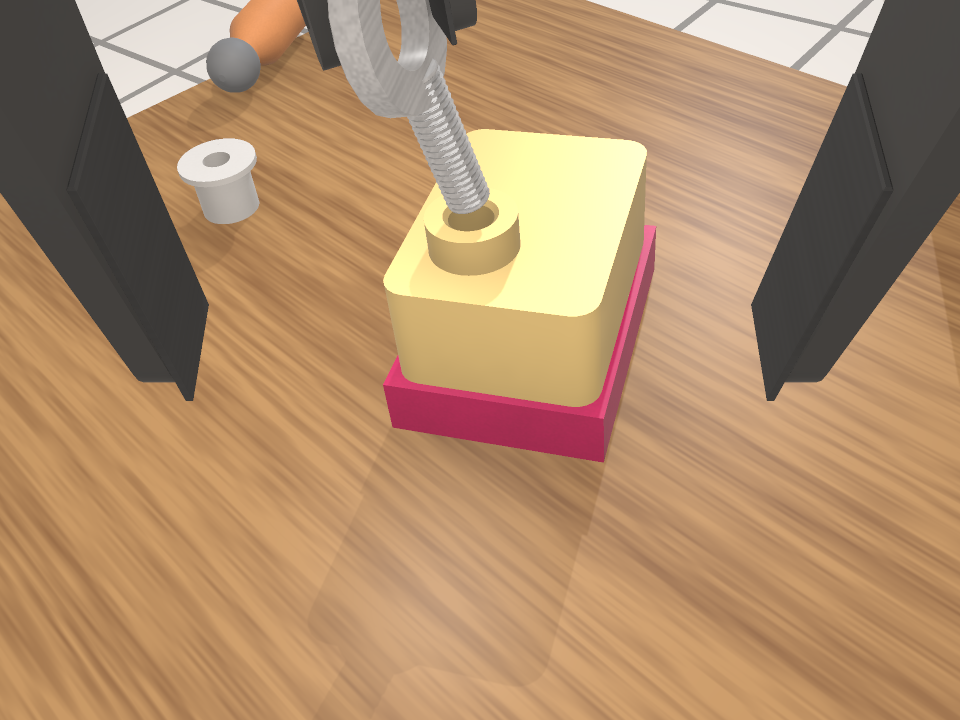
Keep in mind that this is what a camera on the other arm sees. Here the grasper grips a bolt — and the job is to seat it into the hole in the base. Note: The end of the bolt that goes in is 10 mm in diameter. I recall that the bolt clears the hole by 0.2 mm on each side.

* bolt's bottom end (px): (468,199)
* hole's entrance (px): (470,214)
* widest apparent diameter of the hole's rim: 47 px
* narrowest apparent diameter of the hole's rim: 27 px
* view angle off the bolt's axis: 52°
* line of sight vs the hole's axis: 55°
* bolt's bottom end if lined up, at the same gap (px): (469,199)
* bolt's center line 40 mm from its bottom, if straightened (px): (448,25)
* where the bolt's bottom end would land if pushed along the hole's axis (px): (470,214)
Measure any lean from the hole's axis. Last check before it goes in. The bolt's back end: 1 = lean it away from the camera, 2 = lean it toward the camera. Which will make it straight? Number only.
1
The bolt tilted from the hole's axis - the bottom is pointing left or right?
right
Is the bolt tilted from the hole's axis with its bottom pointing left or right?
right
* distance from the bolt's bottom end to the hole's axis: 0 mm
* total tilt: 14°
